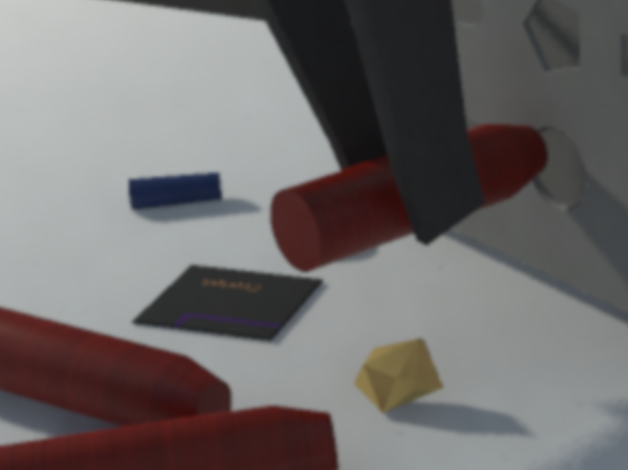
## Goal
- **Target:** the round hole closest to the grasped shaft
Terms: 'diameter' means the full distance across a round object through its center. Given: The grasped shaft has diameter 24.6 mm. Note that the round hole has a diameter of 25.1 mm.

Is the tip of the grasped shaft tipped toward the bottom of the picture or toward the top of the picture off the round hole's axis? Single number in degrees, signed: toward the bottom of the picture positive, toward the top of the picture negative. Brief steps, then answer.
Tip at (530, 149)
50 mm back along its center line: (407, 192)
If it were straight, that would be at (405, 196)
The difference has a component of 2.7 px toward the top of the picture
At about 3.36 px/mm, that's 2.7 / 3.36 = 0.8 mm
Its back end leans asin(0.8 / 50) = 1° that way, so its tip points toward the bottom of the picture
Final answer: 1

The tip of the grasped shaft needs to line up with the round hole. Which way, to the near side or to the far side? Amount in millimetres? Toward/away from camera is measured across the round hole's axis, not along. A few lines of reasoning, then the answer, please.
Tip at (530, 149), round hole at (556, 169)
Gap along the axis ≈ 1.9 mm
Pushed straight in, it lands at (534, 148)
Its miss has a component of 12.9 px to the far side
Scale that way ≈ 1.97 px/mm
Offset = 12.9 / 1.97 = 6.5 mm
Final answer: 6.5 mm to the near side

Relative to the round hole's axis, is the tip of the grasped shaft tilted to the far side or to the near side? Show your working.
Tip at (530, 149)
50 mm back along its center line: (407, 192)
If it were straight, that would be at (405, 196)
The difference has a component of 3.8 px to the near side
At about 1.82 px/mm, that's 3.8 / 1.82 = 2.1 mm
Its back end leans asin(2.1 / 50) = 2° that way, so its tip points to the far side
Final answer: far side
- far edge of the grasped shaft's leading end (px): (515, 155)
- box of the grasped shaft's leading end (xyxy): [513, 125, 547, 174]
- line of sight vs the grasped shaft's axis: 50°
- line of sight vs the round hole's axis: 52°
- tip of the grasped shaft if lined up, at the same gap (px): (551, 170)
